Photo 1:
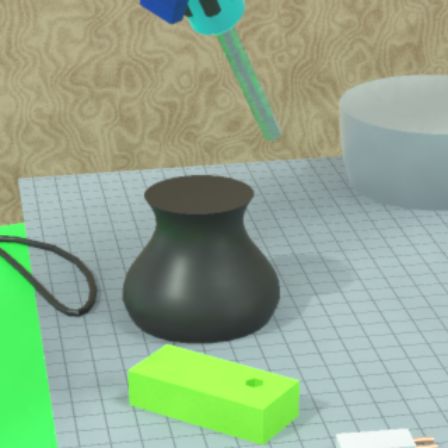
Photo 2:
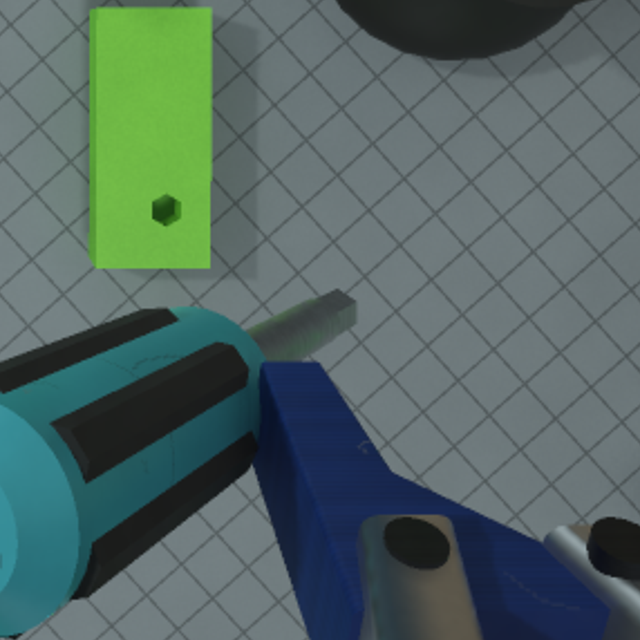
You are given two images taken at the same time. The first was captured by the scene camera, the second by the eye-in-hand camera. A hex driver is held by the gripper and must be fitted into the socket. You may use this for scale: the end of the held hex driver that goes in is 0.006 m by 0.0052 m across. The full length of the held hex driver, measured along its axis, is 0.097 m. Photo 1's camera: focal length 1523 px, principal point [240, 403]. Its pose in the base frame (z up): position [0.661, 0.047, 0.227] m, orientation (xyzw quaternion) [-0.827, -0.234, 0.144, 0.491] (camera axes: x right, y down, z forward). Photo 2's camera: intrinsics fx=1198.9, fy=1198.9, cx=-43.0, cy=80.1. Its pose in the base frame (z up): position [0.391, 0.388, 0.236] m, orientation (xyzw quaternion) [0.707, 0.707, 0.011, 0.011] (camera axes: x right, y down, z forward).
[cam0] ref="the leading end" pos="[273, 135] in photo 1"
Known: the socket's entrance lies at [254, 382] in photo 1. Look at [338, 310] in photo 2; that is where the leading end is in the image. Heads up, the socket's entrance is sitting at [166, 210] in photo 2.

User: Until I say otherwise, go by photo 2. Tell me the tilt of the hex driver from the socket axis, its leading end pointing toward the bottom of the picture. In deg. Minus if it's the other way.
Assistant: 2
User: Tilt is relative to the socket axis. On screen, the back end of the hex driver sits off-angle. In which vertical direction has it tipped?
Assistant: Up
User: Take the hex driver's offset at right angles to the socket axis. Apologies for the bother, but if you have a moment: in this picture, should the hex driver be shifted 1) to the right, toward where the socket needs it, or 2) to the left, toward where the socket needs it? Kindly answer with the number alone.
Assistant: 2
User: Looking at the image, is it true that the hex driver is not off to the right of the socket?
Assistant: No
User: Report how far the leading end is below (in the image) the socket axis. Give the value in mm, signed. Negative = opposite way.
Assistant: 2.0
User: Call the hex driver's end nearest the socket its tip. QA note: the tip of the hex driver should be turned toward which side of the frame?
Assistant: Left
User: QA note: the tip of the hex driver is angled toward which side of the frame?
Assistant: Right
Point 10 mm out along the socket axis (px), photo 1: [254, 356]
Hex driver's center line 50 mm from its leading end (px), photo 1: [220, 18]
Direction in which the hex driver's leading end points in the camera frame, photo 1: [0.32, 0.53, 0.79]
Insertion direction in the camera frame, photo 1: [0.01, 0.88, 0.48]
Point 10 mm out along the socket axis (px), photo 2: [175, 217]
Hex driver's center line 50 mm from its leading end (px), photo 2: [202, 386]
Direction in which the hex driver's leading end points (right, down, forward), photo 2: [0.54, 0.01, 0.84]
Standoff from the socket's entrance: 83.8 mm
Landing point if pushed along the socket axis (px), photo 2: [208, 220]
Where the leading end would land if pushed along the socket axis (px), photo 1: [273, 373]
